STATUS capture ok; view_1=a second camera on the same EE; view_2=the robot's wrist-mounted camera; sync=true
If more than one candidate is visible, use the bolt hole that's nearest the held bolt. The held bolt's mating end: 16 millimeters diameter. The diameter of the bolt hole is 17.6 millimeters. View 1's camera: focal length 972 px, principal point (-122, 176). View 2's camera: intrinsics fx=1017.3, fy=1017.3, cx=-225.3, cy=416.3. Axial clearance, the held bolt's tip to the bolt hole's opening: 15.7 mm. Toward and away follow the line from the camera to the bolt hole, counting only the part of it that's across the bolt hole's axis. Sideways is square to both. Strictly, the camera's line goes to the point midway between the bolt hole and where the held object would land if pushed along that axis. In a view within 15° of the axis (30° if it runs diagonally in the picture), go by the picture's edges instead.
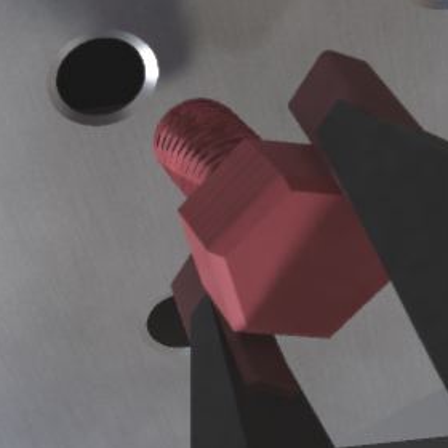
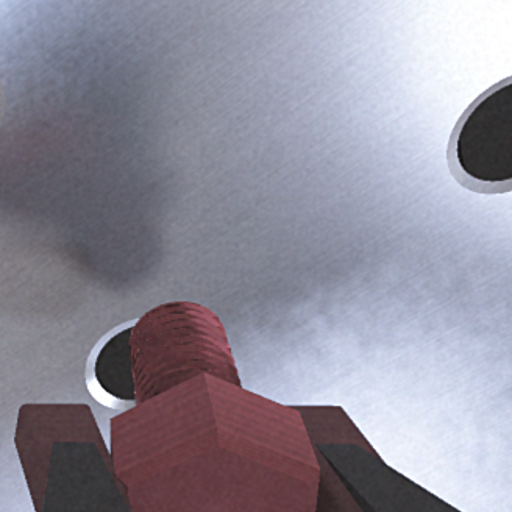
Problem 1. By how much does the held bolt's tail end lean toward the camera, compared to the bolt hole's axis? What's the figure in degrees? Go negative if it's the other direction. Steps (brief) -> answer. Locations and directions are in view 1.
If it were straight, the held bolt would be seen about 36° from end-on
It's seen about 29° from end-on
Its tail end leans 36 - 29 = 7° toward the camera, so its leading end points away from the camera
So: 7
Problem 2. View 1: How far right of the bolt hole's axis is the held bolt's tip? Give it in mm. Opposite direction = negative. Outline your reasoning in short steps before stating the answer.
Leading end at (194, 136), bolt hole at (101, 79)
Gap along the axis ≈ 15.7 mm
Pushed straight in, it lands at (174, 94)
Its miss has a component of 62.6 px right
Scale that way ≈ 5.27 px/mm
Offset = 62.6 / 5.27 = 11.9 mm
So: 11.9
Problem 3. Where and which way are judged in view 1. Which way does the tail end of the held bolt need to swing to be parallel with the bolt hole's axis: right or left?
Left
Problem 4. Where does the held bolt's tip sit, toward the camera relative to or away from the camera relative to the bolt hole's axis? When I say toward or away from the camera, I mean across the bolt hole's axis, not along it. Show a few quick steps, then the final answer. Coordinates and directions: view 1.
View 1: leading end at (194, 136), bolt hole at (101, 79)
View 2: leading end at (176, 339), bolt hole at (141, 365)
Let g be the gap along the axis, d the offset away from view 1's camera, and s the offset to the right in view 1
s ≈ 11.9 mm
In view 1 it looks 15.5 mm out along the axis: 0.51 g + 0.86 d - 0.05 s = 15.5
In view 2 it looks -1.5 mm out along the axis: 0.6 g - 0.16 d - 0.79 s = -1.5
Solving: g = 15.7 mm, d = 9.4 mm
So: Away
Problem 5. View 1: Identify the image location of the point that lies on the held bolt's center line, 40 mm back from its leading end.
(285, 236)
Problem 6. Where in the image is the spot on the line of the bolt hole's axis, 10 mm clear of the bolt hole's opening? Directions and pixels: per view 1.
(110, 105)
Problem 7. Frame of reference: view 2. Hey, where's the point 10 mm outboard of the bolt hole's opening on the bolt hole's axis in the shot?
(156, 394)
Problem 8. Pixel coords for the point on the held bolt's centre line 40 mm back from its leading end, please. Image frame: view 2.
(206, 481)
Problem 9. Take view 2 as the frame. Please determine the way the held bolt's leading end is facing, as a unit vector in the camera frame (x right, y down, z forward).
[0.21, -0.56, 0.80]
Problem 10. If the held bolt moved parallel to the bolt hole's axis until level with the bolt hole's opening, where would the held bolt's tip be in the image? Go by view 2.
(150, 296)
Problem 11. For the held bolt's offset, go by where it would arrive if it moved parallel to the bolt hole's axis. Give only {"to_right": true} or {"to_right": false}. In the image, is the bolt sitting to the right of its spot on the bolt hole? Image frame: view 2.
{"to_right": true}
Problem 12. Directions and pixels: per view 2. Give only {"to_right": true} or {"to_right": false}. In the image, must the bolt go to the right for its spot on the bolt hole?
{"to_right": false}
